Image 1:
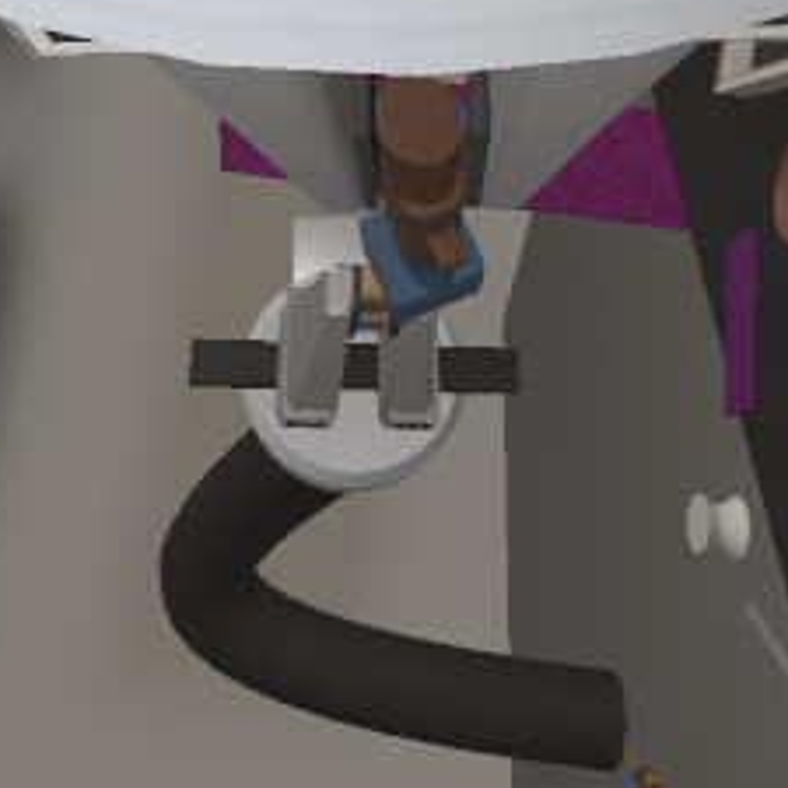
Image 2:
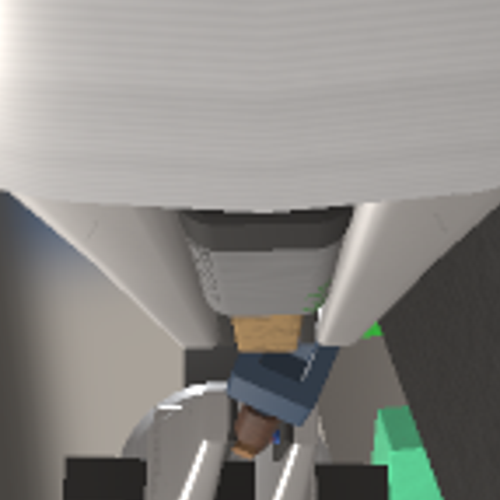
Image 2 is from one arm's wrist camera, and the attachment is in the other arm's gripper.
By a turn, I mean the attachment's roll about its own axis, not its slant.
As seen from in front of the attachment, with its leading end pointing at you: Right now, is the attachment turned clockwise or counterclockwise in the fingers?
Clockwise
